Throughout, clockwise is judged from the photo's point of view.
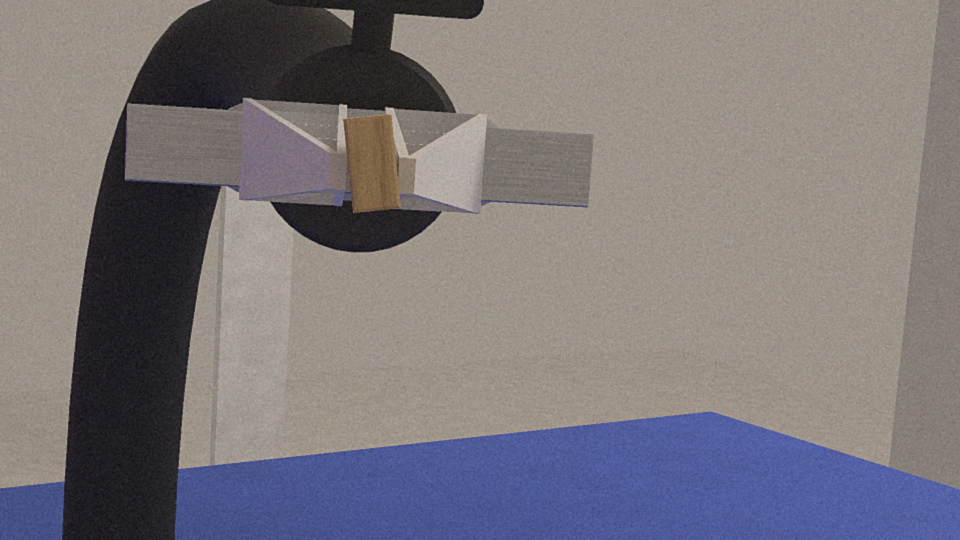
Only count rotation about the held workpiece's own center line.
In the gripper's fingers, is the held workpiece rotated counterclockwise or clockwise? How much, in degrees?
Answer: Counterclockwise, 9°

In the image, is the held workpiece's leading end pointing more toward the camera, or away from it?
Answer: Toward
